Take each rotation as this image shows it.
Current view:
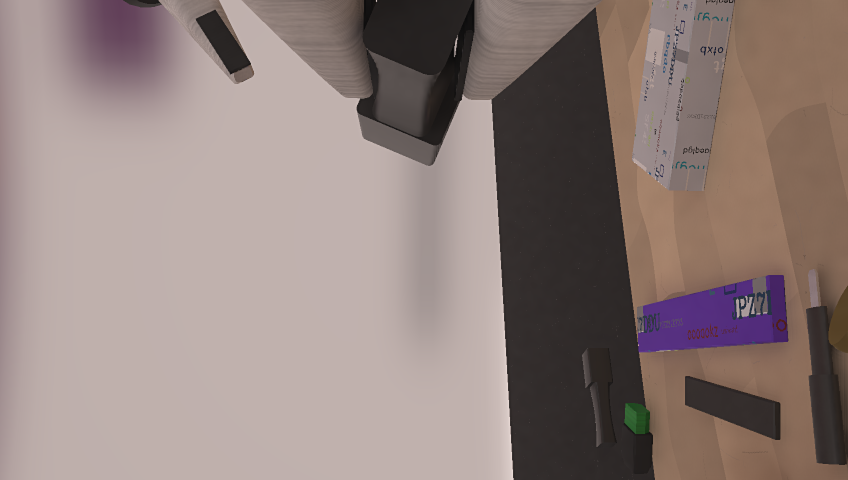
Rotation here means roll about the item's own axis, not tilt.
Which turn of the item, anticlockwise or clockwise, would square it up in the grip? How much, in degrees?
22.1 deg anticlockwise
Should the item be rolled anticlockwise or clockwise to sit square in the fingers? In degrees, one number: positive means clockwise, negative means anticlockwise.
-22.1
